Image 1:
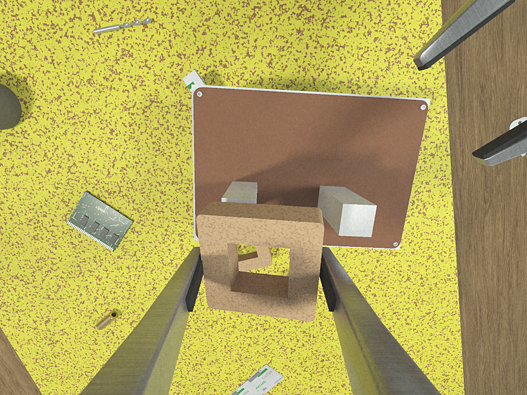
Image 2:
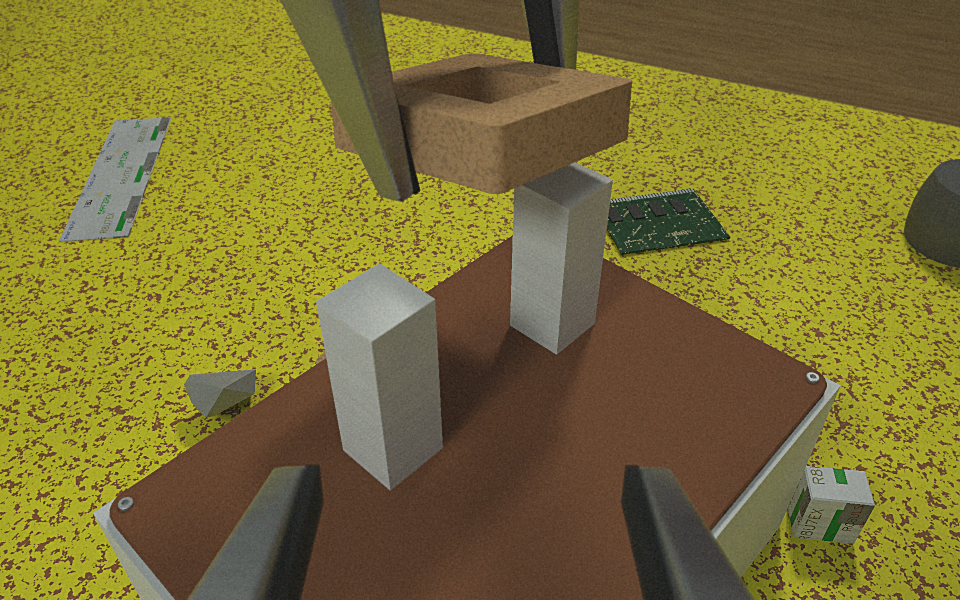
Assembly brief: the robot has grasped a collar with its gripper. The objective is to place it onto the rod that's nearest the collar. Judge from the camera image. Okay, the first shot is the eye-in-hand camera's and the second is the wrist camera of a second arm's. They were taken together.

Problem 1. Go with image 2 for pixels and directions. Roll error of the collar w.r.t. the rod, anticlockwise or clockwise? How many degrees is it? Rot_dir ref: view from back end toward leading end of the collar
Anticlockwise, 3°

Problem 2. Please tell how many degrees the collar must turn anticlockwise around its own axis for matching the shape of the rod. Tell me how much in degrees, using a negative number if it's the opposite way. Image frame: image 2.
-3

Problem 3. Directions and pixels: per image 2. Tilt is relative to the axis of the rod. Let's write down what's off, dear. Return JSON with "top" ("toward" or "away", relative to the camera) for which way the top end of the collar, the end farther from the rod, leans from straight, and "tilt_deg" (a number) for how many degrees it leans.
{"top": "away", "tilt_deg": 13}

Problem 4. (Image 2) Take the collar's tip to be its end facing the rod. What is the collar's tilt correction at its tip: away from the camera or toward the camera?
The tip needs 13° away from the camera.

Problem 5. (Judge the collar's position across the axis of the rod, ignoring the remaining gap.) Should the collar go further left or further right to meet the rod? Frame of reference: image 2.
right

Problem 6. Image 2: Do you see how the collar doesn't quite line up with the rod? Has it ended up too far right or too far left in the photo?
It's ended up too far left.

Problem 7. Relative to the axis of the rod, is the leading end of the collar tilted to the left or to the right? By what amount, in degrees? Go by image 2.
Right, 1°

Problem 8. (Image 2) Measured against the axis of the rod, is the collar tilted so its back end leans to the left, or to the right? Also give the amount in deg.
Left, 1°
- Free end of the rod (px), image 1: (238, 215)
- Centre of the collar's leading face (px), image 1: (263, 252)
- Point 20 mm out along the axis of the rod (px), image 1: (235, 226)
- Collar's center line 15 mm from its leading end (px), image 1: (259, 268)
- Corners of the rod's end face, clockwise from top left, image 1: (221, 197), (256, 199), (254, 231), (221, 230)
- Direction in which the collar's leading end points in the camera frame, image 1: [0.16, -0.38, 0.91]
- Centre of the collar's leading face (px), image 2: (482, 142)
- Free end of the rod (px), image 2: (563, 180)
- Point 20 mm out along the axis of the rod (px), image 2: (568, 122)
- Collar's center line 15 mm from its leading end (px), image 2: (482, 92)
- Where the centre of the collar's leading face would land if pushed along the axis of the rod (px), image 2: (482, 180)
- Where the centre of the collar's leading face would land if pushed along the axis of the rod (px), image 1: (263, 242)

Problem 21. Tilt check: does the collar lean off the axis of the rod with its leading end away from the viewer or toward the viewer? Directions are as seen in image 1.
Toward

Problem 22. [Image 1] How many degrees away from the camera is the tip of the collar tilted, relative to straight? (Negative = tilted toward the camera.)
-10°
